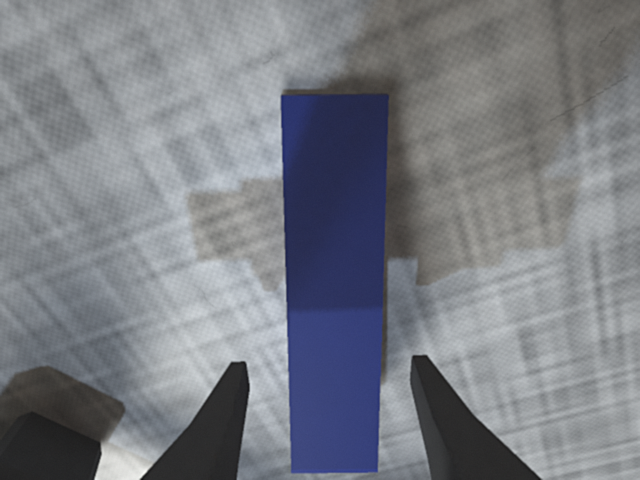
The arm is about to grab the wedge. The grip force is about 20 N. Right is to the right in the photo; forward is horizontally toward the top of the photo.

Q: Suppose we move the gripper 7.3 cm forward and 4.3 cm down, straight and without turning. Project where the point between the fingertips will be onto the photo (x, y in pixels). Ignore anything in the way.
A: (328, 71)

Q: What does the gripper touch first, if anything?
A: The table

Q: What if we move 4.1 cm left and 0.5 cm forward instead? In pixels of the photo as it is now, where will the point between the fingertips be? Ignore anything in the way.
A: (177, 359)

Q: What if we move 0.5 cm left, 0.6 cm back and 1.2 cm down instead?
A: (312, 358)

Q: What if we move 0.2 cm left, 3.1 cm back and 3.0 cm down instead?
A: (320, 374)

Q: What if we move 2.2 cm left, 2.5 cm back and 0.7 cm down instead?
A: (257, 414)

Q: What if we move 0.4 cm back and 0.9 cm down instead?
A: (328, 361)

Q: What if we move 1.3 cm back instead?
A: (328, 405)
